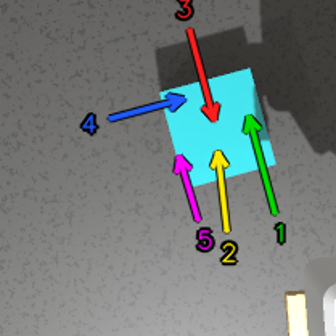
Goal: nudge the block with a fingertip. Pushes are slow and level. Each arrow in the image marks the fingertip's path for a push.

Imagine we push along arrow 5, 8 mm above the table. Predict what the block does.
It slides, and turns clockwise by about 15° (seen from above).

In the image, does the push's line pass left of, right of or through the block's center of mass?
Left of it

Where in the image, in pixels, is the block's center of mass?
(216, 127)

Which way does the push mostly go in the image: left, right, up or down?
up

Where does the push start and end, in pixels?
From (197, 219) to (179, 157)
